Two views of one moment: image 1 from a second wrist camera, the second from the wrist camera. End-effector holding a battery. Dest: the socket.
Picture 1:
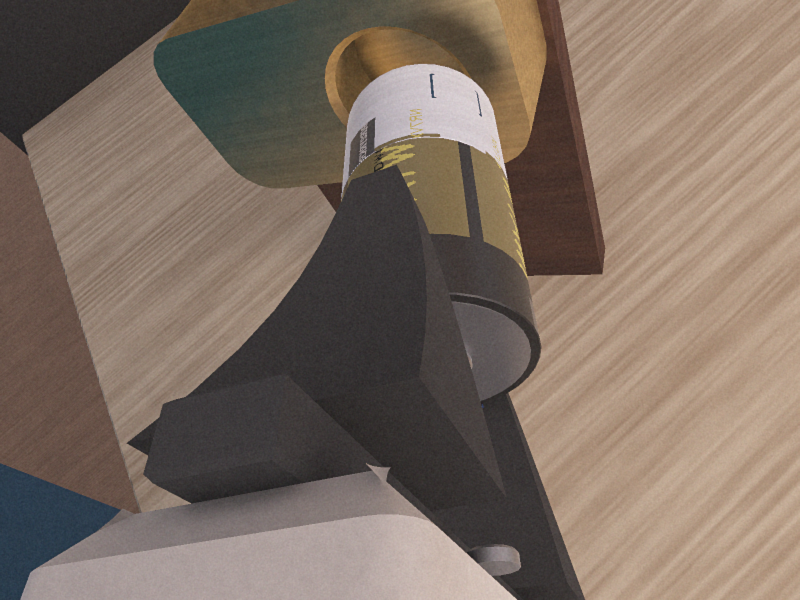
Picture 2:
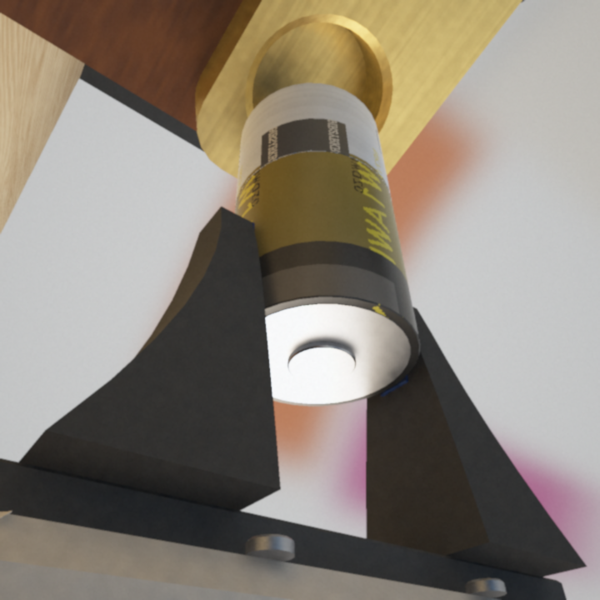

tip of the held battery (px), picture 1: (421, 133)
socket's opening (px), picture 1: (400, 100)
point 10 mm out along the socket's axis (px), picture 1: (389, 128)
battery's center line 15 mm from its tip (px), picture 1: (423, 175)
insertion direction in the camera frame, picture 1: [0.25, -0.83, 0.49]
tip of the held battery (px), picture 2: (309, 147)
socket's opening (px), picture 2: (320, 98)
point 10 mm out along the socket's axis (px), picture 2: (328, 109)
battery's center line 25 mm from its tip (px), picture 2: (313, 216)
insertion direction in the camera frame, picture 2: [-0.17, -0.56, 0.81]
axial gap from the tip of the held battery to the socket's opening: 1.37 cm
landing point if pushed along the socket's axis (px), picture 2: (299, 130)
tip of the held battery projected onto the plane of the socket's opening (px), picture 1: (435, 93)

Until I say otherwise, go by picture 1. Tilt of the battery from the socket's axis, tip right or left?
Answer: left

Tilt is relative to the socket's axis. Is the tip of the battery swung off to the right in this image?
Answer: No.

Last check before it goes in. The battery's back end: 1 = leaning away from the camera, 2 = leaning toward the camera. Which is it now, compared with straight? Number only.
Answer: 2

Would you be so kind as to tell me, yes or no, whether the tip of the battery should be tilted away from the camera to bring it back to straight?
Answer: No

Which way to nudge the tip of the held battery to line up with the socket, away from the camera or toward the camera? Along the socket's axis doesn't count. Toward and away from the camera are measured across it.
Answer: away

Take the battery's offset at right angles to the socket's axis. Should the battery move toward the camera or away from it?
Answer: away

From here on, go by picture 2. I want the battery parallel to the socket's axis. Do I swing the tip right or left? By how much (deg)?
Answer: 8° left
